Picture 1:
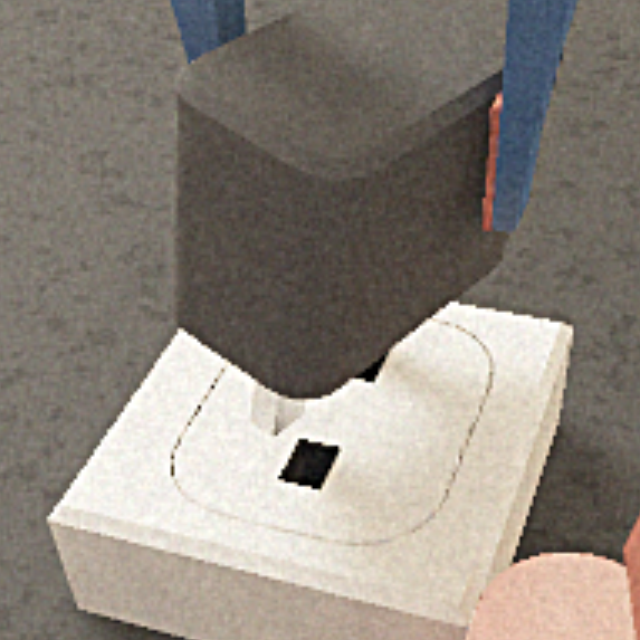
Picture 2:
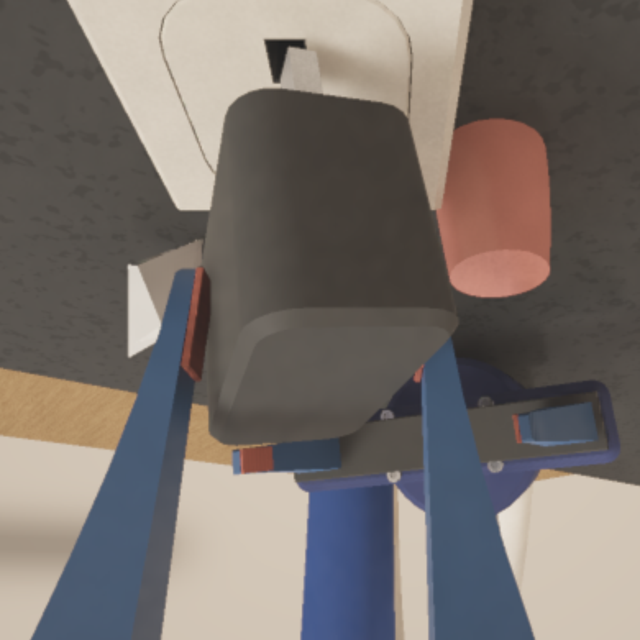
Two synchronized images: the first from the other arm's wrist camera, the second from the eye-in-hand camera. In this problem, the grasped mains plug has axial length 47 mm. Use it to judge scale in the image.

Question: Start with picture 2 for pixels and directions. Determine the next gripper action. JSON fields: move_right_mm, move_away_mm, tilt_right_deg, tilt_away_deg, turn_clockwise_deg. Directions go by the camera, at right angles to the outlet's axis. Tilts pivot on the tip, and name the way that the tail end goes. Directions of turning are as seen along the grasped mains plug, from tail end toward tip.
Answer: {"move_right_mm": 2.3, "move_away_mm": 1.8, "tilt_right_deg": -9, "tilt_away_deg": 2, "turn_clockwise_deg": -19}
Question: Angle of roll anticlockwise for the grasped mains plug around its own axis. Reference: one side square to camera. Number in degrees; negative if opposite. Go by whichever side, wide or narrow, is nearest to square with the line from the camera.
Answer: -16
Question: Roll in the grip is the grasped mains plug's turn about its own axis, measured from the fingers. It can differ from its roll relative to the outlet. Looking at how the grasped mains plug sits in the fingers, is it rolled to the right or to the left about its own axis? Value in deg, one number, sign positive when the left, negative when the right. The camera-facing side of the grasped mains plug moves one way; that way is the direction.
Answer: -19
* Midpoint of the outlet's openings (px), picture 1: [337, 410]
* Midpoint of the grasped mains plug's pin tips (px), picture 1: [329, 380]
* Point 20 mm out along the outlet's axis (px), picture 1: [332, 288]
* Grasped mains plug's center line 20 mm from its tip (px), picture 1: [348, 262]
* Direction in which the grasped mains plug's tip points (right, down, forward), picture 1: [-0.12, 0.60, 0.79]
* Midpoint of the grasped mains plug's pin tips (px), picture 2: [283, 118]
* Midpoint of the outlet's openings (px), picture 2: [297, 114]
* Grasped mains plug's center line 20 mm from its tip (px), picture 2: [295, 219]
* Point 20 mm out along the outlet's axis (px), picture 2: [289, 213]
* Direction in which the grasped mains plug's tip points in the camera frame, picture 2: [-0.17, -0.88, 0.44]
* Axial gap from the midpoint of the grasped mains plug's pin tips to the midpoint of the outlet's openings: 2.9 mm
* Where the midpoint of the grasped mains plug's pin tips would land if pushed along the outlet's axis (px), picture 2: [284, 104]
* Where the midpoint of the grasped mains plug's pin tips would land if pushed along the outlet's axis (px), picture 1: [329, 396]
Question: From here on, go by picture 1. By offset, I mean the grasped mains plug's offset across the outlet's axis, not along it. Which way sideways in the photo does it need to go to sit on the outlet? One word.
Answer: right
